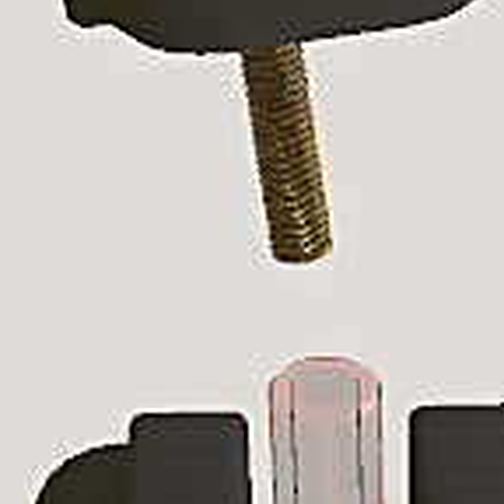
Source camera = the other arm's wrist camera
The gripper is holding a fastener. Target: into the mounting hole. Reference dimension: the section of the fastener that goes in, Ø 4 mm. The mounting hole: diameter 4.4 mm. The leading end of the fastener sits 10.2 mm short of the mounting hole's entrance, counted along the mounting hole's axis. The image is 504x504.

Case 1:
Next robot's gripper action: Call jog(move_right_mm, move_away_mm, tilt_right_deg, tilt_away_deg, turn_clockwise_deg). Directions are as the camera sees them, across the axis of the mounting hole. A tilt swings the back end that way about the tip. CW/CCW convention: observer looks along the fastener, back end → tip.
jog(1.0, 0.2, 6, -7, 0)
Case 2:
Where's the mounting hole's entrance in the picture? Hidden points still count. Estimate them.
(324, 385)
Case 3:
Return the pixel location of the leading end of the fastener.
(302, 251)
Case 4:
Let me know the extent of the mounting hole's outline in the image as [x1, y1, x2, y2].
[289, 365, 358, 406]
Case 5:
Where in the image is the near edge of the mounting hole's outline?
(325, 406)
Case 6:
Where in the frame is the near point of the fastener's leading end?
(302, 265)
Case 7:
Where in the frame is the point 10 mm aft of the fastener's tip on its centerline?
(279, 102)
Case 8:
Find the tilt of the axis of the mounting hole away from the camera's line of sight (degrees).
55°
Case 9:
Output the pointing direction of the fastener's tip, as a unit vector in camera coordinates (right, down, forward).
[0.15, 0.94, 0.32]
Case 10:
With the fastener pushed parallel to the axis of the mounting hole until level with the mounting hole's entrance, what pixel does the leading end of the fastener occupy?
(308, 388)
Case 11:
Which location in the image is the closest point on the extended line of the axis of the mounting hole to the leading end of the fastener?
(319, 249)
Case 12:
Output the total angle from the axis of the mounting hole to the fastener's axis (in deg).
9°
